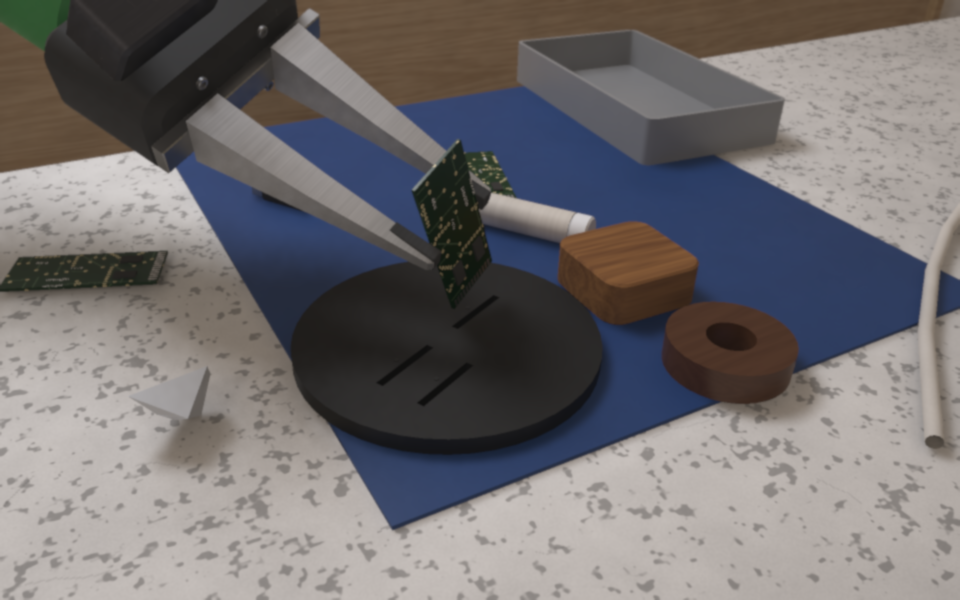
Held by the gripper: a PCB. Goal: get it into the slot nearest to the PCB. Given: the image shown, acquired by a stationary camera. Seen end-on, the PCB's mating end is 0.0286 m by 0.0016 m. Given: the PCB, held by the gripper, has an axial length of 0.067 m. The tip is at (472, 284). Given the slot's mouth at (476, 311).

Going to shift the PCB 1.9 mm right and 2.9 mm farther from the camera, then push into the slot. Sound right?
No. That move goes the wrong way. Swing the PCB's top 12° right and 19° farther from the camera, pivoting on its tip. Move the PCB 1.9 mm right and 2.9 mm closer to the camera. Then push it straight in.
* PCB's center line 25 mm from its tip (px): (460, 243)
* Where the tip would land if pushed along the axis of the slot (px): (471, 307)
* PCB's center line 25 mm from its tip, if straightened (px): (473, 230)
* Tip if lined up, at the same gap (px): (476, 288)
